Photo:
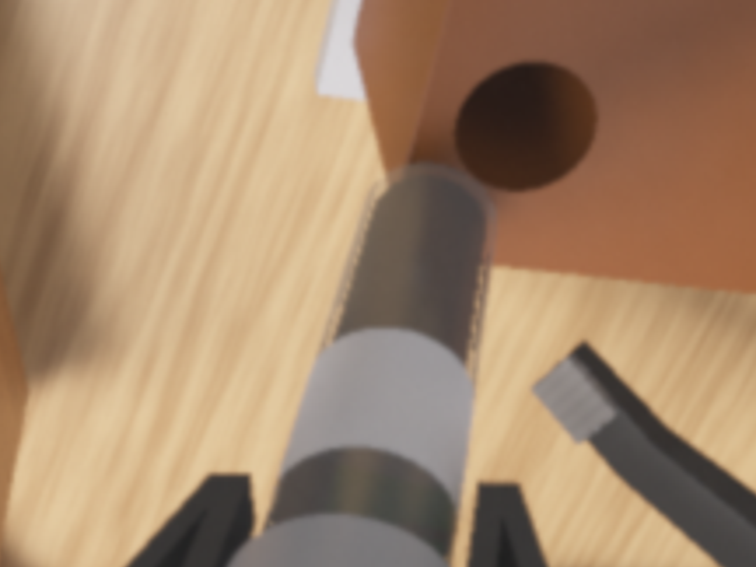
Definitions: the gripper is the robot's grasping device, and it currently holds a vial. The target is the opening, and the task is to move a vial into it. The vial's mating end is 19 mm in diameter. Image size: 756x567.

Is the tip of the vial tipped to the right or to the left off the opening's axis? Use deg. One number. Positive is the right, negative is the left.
16

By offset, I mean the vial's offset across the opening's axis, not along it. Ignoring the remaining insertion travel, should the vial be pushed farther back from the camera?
No.

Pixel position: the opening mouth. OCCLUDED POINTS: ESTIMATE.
[526, 127]

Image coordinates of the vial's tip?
[430, 218]

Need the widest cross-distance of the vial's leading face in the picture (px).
123 px

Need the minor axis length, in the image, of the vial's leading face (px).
103 px

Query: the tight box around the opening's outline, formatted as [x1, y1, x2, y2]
[454, 60, 597, 192]

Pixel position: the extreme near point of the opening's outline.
[504, 66]

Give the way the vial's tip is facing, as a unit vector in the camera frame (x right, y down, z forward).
[0.04, -0.41, 0.91]

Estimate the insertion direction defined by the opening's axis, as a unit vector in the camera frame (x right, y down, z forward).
[-0.24, -0.38, 0.89]

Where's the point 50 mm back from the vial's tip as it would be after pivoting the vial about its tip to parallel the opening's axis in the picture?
[504, 470]

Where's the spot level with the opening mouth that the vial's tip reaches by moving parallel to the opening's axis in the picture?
[423, 197]
